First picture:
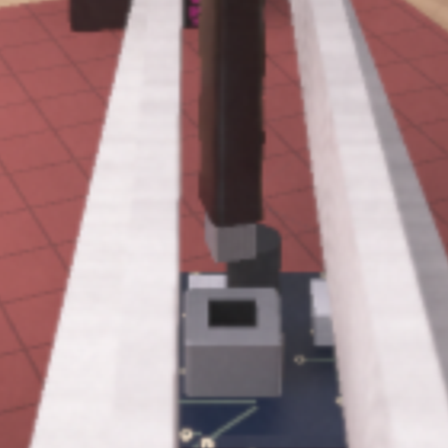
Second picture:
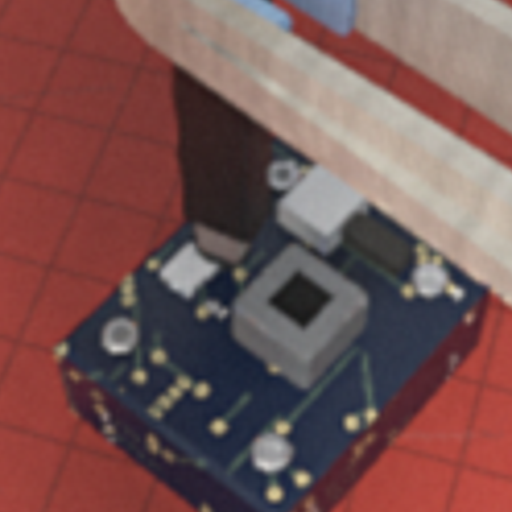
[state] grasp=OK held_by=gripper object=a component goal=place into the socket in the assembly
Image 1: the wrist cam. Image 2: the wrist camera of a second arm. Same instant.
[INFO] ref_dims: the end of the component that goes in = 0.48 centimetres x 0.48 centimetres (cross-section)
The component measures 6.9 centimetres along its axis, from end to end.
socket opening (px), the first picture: x=232, y=314
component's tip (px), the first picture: x=229, y=250
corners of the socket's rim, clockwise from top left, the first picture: x=207, y=299, x=256, y=299, x=258, y=328, x=208, y=328
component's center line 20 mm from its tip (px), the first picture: x=231, y=96
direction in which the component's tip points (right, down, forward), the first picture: [0.00, 0.94, 0.33]
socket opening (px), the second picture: x=300, y=299
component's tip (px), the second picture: x=227, y=239
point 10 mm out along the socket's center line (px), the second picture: x=302, y=250
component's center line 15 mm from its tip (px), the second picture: x=225, y=159
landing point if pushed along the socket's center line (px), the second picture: x=228, y=248
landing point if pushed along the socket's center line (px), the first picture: x=229, y=263

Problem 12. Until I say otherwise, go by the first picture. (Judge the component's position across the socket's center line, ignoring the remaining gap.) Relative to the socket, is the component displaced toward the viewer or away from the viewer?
Away from the viewer

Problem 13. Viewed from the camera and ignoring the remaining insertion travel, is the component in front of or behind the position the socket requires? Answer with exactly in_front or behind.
behind

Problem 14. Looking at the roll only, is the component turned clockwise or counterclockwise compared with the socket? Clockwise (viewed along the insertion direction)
counterclockwise

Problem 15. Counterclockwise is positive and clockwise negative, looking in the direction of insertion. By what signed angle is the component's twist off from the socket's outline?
+14°
